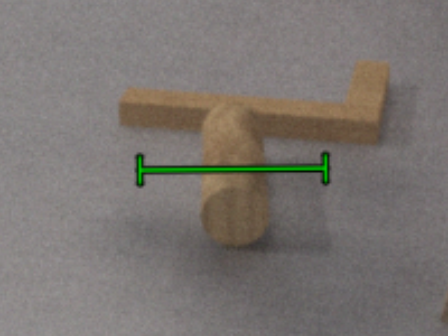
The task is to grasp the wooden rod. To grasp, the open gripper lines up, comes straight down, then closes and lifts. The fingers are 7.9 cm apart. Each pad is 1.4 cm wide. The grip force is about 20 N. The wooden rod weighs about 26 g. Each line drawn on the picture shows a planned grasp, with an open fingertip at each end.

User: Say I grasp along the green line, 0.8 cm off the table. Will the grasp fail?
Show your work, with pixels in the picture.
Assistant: Open fingertips: (139, 170) and (325, 168)
Way in: clear.
The fingers overlap it by 1.9 cm from their tips.
Width at the pads: 2.6 cm
Once gripped, the pads press on it head-on.
Weight: about 26 g
Center of mass: (233, 170), 1.2 cm horizontally from the middle of where it's gripped
The pads can hold that.
Answer: No
